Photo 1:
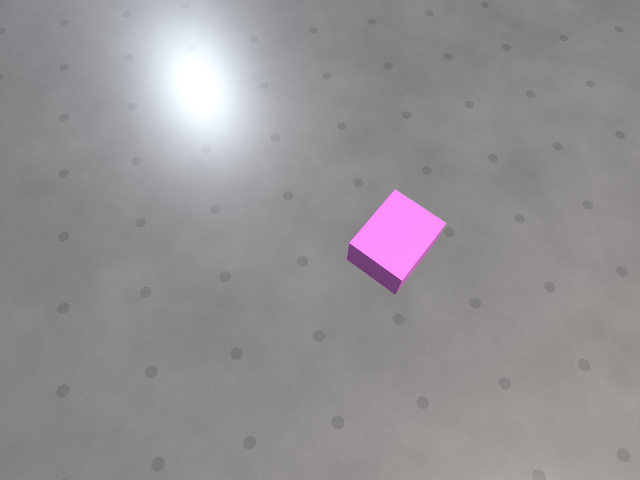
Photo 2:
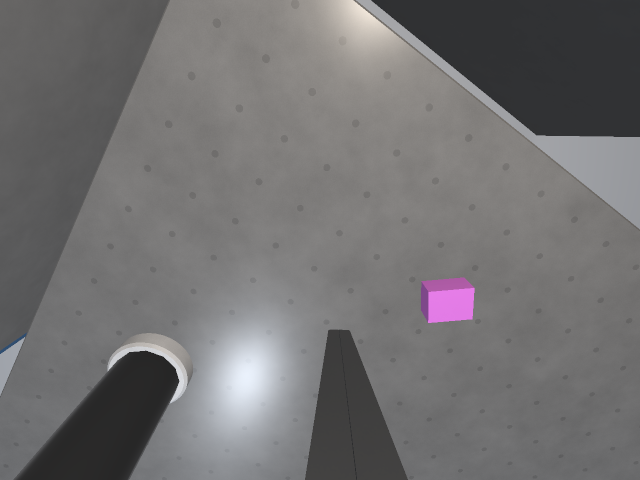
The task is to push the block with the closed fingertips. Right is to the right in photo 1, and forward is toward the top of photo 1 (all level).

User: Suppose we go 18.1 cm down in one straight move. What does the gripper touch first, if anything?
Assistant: Nothing
